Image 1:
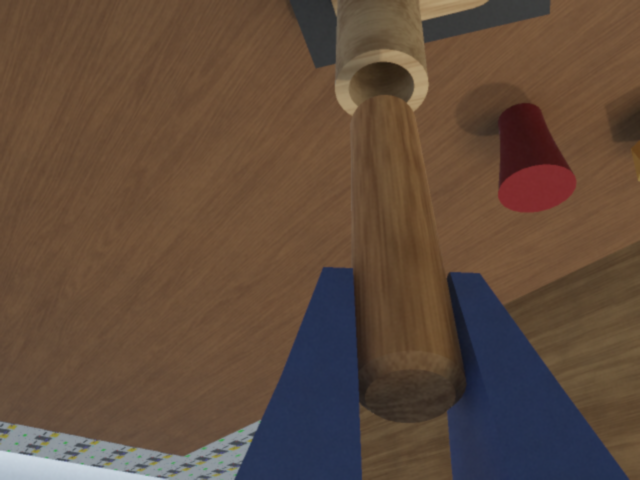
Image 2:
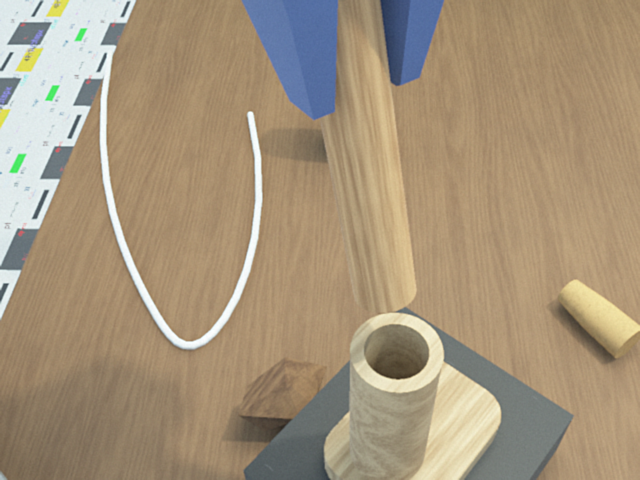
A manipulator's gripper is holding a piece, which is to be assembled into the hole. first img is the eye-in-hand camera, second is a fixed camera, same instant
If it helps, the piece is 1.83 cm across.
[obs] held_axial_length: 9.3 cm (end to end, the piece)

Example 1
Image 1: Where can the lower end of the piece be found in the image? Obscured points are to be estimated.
(382, 122)
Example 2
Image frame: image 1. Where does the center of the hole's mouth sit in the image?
(381, 88)
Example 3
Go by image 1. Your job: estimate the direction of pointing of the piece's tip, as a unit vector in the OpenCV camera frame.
[0.04, -0.63, 0.77]
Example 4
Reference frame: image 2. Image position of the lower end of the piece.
(385, 297)
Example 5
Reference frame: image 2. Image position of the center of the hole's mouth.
(396, 351)
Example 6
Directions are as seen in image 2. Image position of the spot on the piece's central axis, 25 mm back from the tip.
(374, 228)
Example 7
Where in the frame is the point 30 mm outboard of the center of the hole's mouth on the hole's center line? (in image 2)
(402, 293)
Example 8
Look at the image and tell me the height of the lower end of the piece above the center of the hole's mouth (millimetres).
21.6
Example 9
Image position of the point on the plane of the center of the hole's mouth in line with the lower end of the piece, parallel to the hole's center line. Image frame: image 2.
(383, 337)
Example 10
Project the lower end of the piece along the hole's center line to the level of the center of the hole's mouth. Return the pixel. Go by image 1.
(380, 72)
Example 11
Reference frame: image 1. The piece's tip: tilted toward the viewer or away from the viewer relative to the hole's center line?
Away
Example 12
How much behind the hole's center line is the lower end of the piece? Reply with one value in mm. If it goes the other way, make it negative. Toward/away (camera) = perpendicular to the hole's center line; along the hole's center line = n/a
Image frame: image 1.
-6.3
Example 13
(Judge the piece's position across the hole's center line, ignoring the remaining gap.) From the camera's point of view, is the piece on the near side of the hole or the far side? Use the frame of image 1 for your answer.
The near side.
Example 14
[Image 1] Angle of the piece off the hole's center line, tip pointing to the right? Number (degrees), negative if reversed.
-2
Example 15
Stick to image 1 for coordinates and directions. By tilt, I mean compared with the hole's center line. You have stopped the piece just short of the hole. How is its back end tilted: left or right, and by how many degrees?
Right, 2°
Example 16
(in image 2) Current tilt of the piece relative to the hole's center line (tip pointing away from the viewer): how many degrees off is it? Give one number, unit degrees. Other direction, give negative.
-12
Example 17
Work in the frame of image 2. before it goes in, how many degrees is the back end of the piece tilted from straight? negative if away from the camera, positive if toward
-12°
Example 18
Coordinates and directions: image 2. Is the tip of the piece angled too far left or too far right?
Too far right
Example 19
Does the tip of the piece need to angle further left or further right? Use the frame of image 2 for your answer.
Further left
